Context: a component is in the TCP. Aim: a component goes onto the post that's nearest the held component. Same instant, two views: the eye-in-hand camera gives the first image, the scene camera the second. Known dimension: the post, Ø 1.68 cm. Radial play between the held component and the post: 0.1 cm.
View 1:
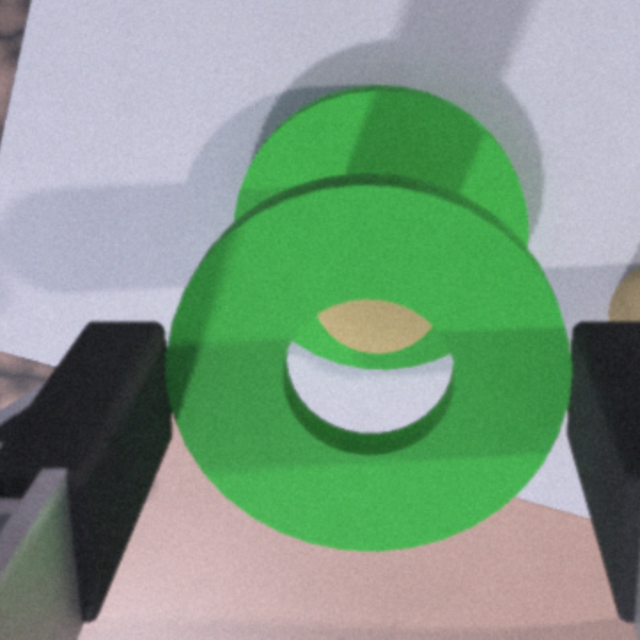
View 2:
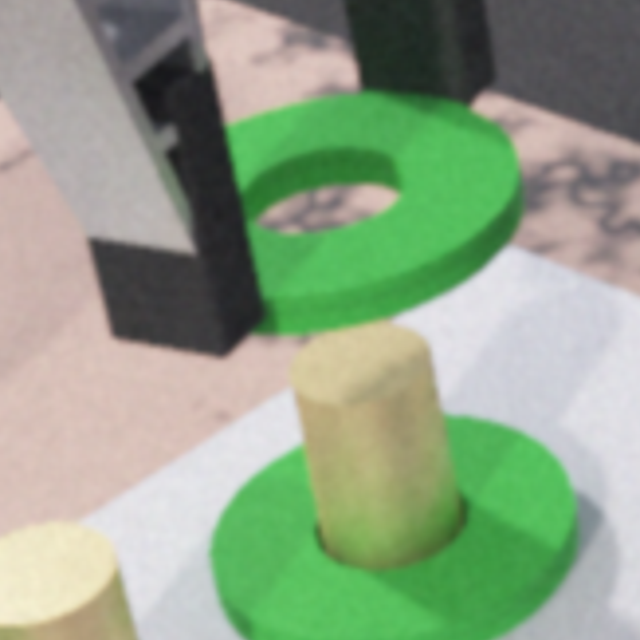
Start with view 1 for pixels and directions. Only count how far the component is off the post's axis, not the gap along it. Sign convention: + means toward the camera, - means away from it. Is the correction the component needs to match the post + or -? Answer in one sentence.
The correction is +.
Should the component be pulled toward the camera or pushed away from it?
pulled
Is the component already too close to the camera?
No
